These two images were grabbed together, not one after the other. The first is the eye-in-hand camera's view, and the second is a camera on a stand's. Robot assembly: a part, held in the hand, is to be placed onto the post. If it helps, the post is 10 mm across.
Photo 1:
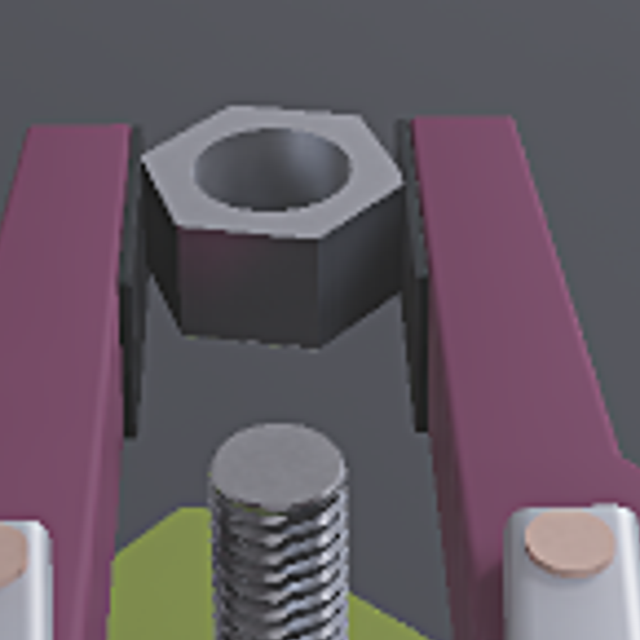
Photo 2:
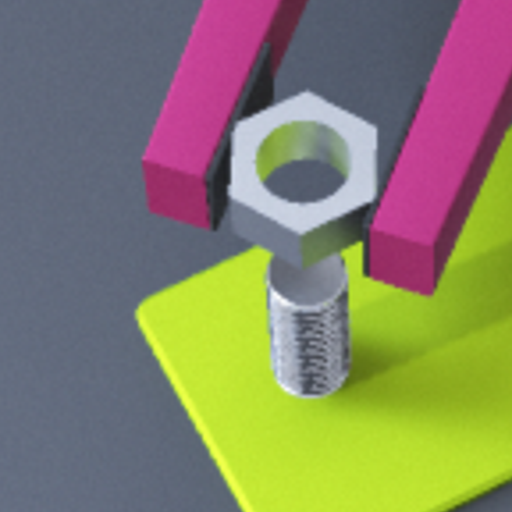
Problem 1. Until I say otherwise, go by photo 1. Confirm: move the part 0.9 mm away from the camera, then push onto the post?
Yes. It's already straight, so go ahead.
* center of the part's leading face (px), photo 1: (274, 277)
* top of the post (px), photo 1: (277, 463)
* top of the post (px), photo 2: (306, 272)
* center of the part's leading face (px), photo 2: (305, 199)
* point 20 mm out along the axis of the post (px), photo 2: (302, 187)
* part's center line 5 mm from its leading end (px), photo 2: (304, 177)
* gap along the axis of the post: 15.8 mm
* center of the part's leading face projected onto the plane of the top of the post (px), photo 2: (308, 265)
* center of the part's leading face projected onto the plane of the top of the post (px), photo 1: (278, 471)
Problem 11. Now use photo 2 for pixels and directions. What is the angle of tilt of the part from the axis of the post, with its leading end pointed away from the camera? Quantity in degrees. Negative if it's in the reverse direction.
0
